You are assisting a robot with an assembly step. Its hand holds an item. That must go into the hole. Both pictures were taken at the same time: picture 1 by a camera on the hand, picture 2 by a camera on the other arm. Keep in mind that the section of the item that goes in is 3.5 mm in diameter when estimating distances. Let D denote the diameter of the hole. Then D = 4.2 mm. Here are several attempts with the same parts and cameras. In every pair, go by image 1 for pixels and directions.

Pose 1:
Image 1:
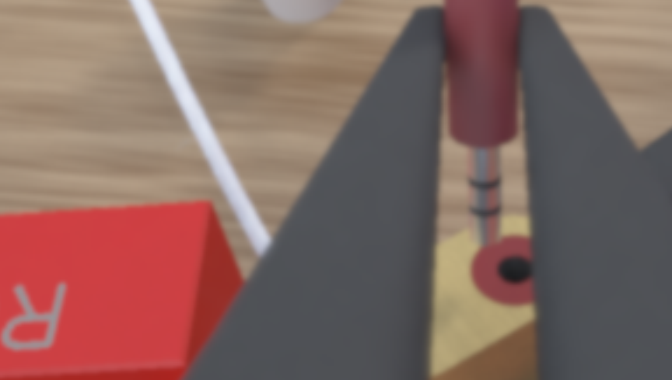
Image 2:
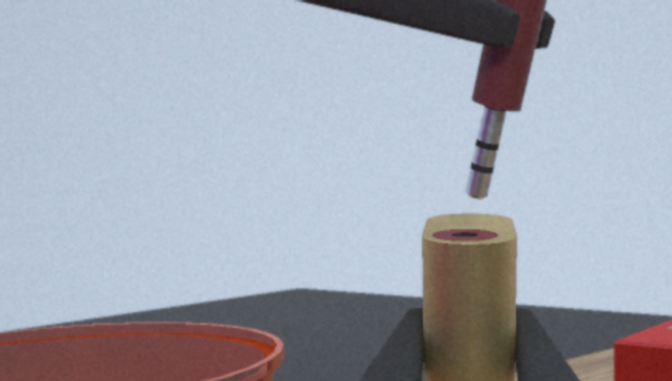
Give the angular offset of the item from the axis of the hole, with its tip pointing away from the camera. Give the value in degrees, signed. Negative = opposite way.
-14

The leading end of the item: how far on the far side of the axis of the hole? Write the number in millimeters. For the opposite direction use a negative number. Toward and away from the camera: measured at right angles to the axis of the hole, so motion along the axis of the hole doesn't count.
-0.3

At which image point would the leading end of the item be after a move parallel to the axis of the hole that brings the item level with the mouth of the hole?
(486, 271)

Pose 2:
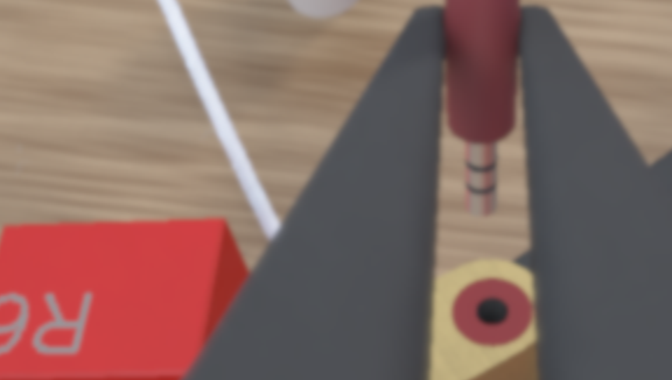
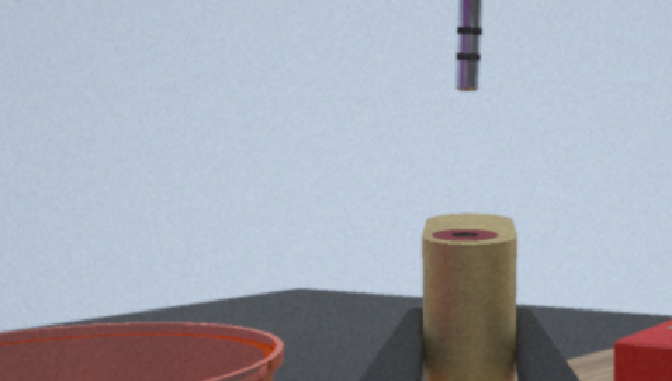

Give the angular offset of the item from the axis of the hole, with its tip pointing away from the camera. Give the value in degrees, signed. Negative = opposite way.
-3

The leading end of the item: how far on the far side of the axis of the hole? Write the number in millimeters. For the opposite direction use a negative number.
-0.4

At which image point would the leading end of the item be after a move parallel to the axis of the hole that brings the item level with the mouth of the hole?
(481, 314)
